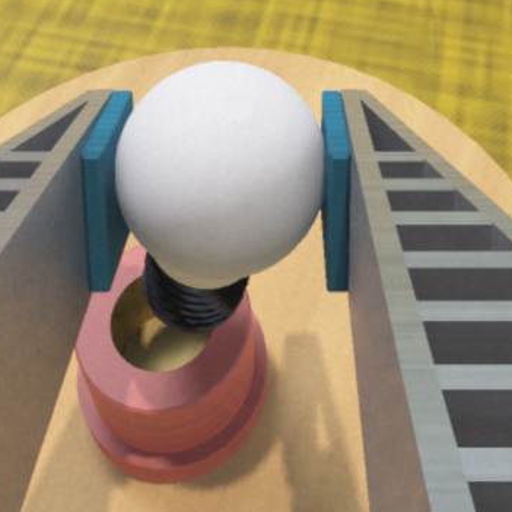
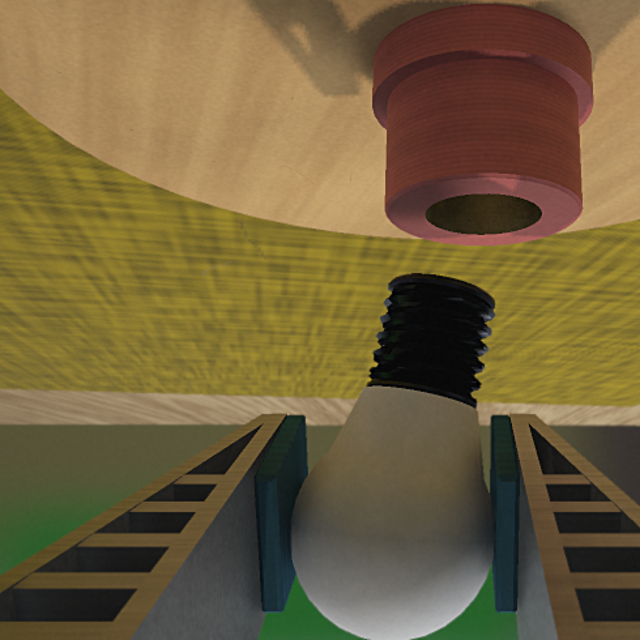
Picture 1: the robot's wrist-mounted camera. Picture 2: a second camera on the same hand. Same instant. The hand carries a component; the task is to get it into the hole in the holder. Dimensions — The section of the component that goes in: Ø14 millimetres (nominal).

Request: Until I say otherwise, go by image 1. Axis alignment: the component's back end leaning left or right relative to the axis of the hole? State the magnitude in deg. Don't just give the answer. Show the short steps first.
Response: Leading end at (193, 283)
30 mm back along its center line: (223, 162)
If it were straight, that would be at (172, 150)
The difference has a component of 46.7 px right
At about 9.2 px/mm, that's 46.7 / 9.2 = 5.1 mm
Its back end leans asin(5.1 / 30) = 10° that way, so its leading end points left
So: right, 10°

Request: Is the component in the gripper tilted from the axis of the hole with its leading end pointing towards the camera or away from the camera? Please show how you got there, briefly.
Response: Leading end at (193, 283)
30 mm back along its center line: (223, 162)
If it were straight, that would be at (172, 150)
The difference has a component of 20.5 px towards the camera
At about 7.58 px/mm, that's 20.5 / 7.58 = 2.7 mm
Its back end leans asin(2.7 / 30) = 5° that way, so its leading end points away from the camera
So: away
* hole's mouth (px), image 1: (163, 317)
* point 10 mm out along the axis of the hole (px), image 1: (155, 283)
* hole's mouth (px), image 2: (483, 215)
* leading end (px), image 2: (443, 291)
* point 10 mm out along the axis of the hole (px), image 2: (484, 291)
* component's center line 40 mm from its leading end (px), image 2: (372, 633)
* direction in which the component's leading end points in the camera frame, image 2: [0.19, -0.94, 0.30]
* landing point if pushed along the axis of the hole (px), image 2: (443, 215)
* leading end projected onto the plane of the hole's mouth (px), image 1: (198, 317)
